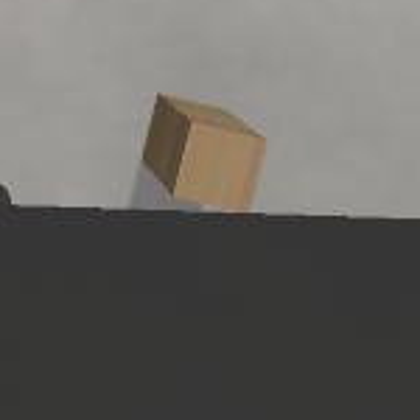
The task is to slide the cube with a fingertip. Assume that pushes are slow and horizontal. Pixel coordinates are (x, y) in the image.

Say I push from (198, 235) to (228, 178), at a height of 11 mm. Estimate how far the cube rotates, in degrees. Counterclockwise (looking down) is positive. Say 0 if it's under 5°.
25
